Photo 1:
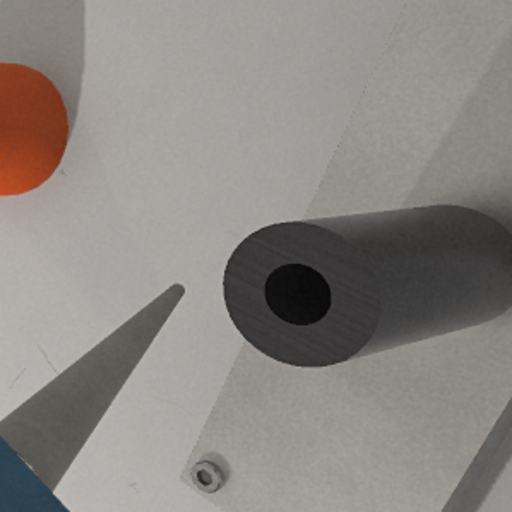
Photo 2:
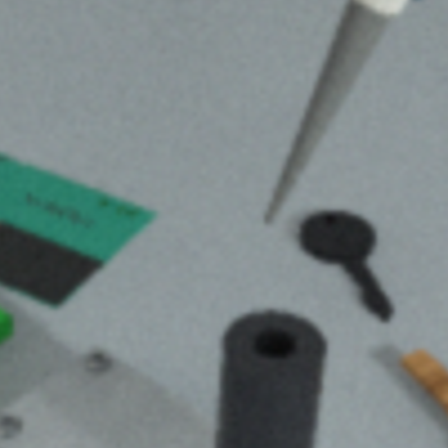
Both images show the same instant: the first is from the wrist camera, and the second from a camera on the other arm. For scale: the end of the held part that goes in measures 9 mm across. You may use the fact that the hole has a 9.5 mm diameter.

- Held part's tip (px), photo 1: (178, 289)
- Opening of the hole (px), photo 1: (297, 294)
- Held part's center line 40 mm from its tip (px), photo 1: (46, 432)
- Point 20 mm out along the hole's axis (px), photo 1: (224, 308)
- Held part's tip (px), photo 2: (267, 222)
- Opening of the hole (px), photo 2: (274, 344)
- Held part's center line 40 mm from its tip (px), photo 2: (349, 50)
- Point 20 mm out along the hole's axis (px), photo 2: (281, 269)
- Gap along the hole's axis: 0.0311 m
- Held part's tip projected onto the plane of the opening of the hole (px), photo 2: (257, 340)
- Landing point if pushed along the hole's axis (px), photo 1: (295, 270)

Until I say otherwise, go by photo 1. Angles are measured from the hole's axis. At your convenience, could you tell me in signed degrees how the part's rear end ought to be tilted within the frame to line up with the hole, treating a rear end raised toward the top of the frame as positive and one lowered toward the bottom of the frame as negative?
+19°

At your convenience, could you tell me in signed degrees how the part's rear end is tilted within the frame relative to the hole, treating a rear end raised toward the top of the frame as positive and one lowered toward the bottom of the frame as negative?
-19°

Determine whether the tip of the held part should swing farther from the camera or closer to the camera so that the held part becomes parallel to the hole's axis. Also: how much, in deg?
Closer, 6 degrees

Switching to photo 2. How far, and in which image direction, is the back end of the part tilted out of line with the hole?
18° to the right

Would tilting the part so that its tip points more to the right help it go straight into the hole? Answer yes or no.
yes
